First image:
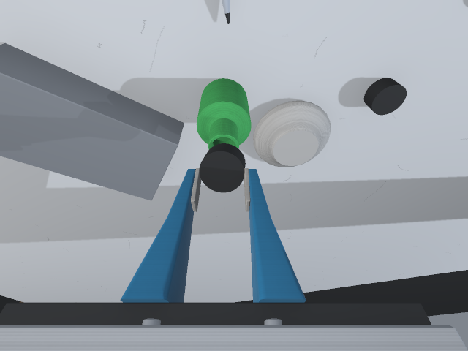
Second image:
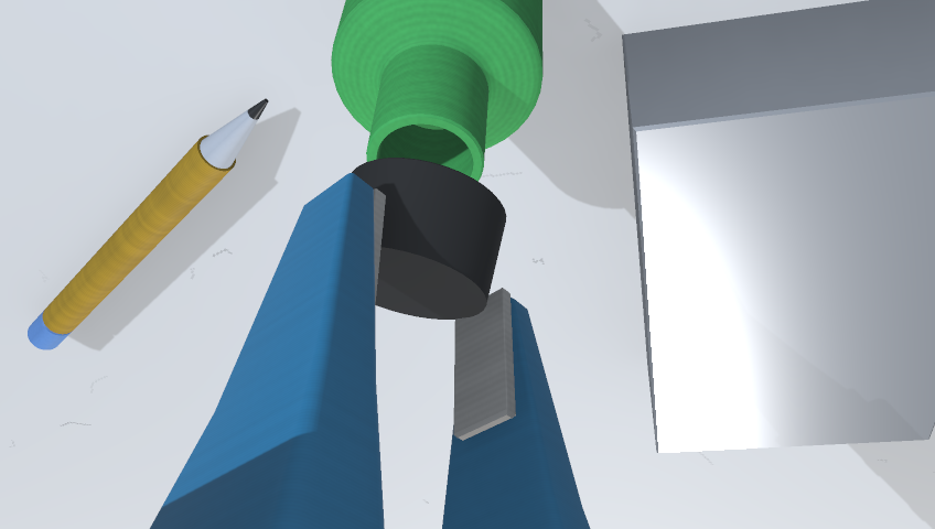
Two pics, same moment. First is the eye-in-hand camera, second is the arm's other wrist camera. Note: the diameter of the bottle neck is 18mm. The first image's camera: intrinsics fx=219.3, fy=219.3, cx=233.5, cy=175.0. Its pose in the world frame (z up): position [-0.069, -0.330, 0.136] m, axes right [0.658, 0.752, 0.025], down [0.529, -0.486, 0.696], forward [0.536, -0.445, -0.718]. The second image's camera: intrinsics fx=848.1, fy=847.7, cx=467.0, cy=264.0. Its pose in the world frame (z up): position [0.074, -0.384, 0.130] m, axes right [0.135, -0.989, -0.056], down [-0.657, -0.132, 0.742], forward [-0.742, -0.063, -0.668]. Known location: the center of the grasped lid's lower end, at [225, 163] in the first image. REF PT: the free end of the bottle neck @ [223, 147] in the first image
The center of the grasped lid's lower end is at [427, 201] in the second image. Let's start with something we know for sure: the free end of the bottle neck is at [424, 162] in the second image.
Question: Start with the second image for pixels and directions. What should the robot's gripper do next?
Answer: Tilt the grasped lid's rear end 7 degrees right and 19 degrees to the near side, pivoting on its leading end. Shift the grasped lid 1.1 mm left and 2.4 mm to the far side. Then push it straight on.
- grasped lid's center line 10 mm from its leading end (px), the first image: [222, 170]
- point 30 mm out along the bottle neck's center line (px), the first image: [223, 185]
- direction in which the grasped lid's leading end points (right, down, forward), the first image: [0.09, -0.42, 0.90]
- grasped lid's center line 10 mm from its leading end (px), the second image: [410, 264]
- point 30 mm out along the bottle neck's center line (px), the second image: [404, 317]
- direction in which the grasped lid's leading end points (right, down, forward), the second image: [0.22, -0.89, 0.40]
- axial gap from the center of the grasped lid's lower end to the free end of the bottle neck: 10.7 mm
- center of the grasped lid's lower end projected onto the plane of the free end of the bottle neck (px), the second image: [433, 151]
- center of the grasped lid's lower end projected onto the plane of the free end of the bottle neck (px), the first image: [225, 151]
